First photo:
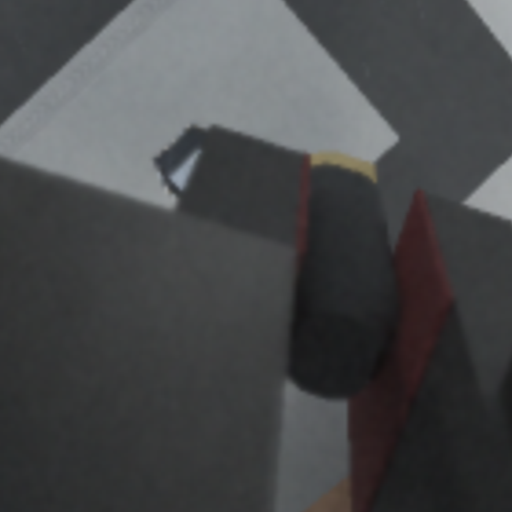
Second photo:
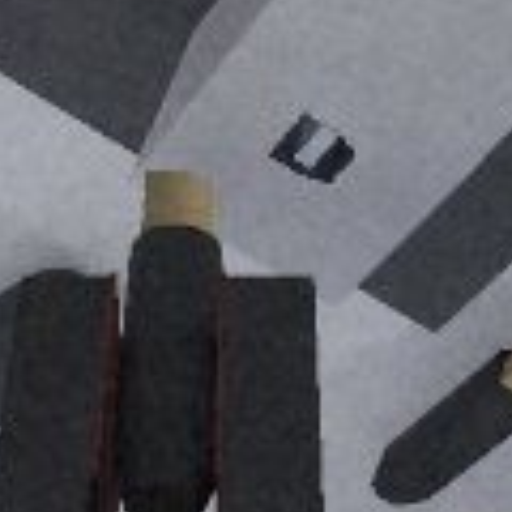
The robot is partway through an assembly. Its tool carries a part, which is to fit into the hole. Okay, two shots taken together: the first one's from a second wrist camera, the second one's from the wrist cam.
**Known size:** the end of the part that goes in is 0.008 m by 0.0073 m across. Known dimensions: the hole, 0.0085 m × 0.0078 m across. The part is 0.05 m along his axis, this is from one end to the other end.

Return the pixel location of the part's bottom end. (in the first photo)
(331, 186)
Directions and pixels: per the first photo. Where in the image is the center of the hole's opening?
(197, 166)
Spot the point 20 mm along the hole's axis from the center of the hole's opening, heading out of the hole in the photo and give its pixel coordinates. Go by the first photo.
(232, 199)
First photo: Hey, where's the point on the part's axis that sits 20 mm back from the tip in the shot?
(331, 238)
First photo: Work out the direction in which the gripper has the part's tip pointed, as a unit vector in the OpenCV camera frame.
[0.00, -0.33, 0.94]
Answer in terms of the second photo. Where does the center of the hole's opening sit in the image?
(314, 151)
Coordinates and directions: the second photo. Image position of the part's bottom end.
(180, 199)
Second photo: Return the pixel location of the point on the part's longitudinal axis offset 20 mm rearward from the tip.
(173, 309)
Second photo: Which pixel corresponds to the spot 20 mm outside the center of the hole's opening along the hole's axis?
(273, 275)
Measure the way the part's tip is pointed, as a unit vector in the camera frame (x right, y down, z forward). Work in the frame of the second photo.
[0.00, -0.55, 0.83]
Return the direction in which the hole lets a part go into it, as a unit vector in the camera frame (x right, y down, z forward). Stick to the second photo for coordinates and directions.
[0.24, -0.65, 0.72]
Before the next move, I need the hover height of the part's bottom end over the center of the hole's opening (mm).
8.1
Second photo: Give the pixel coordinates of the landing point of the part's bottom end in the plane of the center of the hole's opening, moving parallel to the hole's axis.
(199, 152)
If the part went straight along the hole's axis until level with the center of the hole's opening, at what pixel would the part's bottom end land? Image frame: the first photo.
(312, 173)
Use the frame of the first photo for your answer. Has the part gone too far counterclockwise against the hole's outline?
Yes
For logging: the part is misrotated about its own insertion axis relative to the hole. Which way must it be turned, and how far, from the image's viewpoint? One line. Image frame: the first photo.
clockwise 31.0 degrees
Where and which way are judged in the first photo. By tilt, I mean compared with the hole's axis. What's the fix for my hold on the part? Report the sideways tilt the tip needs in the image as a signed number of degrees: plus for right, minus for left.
-15.9°
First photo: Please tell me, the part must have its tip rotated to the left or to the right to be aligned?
To the left.
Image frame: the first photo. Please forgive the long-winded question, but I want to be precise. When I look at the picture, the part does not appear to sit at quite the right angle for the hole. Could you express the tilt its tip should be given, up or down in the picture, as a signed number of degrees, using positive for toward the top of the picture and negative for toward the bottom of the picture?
-3.7°
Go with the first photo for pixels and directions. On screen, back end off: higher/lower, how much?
Lower, 3.7°
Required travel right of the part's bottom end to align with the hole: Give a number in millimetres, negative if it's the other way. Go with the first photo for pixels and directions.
-13.7
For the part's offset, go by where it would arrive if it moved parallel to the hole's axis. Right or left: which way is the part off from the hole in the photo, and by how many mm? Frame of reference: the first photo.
Right, 13.7 mm
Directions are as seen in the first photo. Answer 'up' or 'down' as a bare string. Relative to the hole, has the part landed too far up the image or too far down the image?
down
